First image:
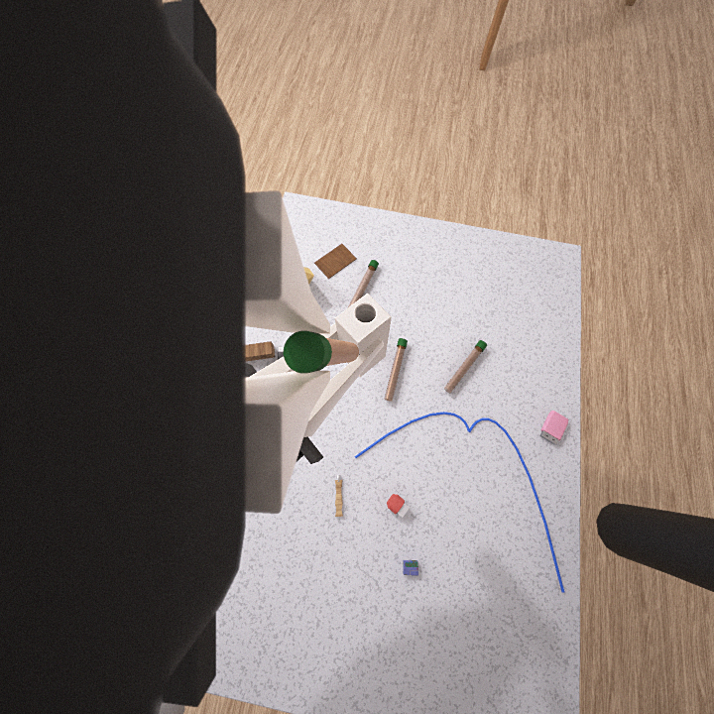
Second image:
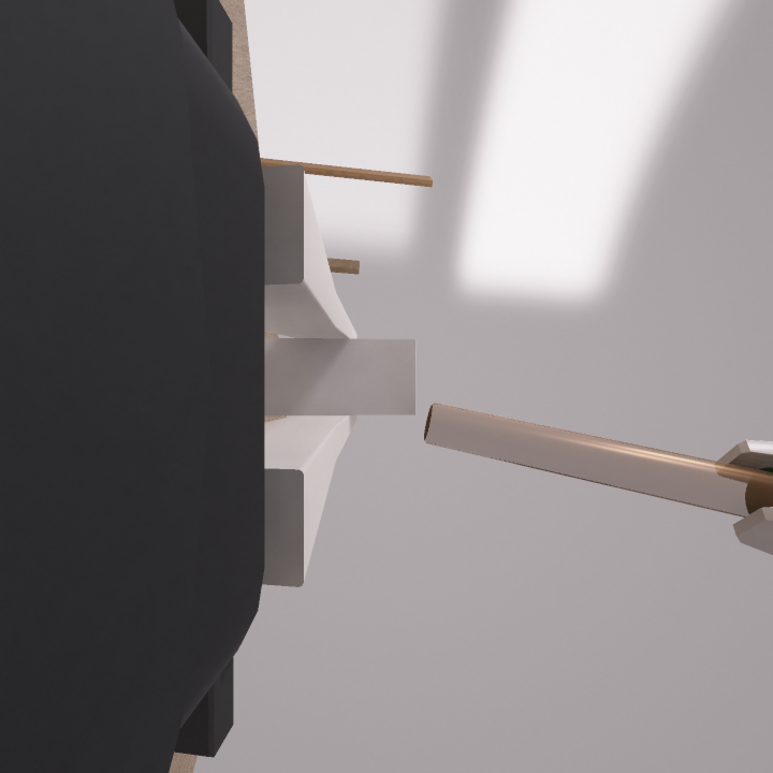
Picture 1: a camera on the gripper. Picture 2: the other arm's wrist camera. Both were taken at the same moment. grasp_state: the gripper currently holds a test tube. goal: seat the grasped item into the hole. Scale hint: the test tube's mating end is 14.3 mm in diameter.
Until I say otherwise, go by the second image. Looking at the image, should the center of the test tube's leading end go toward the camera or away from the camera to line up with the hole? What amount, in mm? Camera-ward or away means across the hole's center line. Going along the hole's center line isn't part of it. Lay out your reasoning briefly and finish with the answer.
The second image: tip at x=428, y=422, hole at x=409, y=373
The first image: tip at x=349, y=352, hole at x=365, y=313
Let g be the gap along the axis, d the offset away from the second image's camera, and s the offset downward in the second image
s ≈ 18.6 mm
In the second image it looks 6.7 mm out along the axis: 0.99 g - 0.14 d + 0.01 s = 6.7
In the first image it looks -11.9 mm across the axis (right is positive): 0.79 d + 0.61 s = -11.9
Solving: g = 2.4 mm, d = -29.4 mm
So: Away, 29.4 mm
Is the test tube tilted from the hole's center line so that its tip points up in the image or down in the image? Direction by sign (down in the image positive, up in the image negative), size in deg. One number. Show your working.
Tip at x=428, y=422
50 mm back along its center line: x=582, y=456
If it were straight, that would be at x=565, y=421
The difference has a component of 30.1 px down in the image
At about 2.98 px/mm, that's 30.1 / 2.98 = 10.1 mm
Its tail end leans asin(10.1 / 50) = 12° that way, so its tip points up in the image
So: -12
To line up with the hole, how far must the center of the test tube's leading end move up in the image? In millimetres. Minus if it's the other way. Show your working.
Tip at x=428, y=422, hole at x=409, y=373
Gap along the axis ≈ 2.5 mm
Pushed straight in, it lands at x=421, y=422
Its miss has a component of 48.3 px down in the image
Scale that way ≈ 2.59 px/mm
Offset = 48.3 / 2.59 = 18.6 mm
So: 18.6
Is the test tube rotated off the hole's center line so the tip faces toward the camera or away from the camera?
Away
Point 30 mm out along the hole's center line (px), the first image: x=365, y=293
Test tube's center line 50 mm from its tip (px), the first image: x=335, y=352
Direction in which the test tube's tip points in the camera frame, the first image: [0.13, 0.00, 0.99]
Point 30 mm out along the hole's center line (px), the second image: x=477, y=373
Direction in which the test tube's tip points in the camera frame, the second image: [-0.96, -0.19, 0.22]
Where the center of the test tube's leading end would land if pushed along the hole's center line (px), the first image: x=349, y=353
